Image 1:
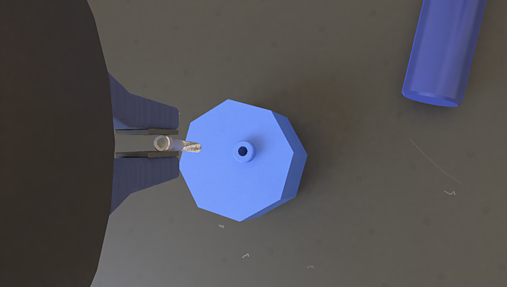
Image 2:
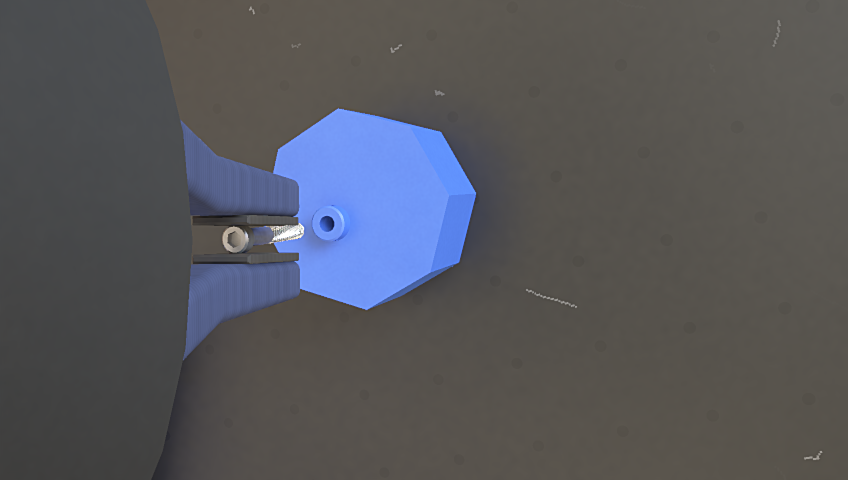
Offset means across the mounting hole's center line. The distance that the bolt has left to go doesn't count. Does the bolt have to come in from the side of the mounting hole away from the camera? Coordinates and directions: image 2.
No
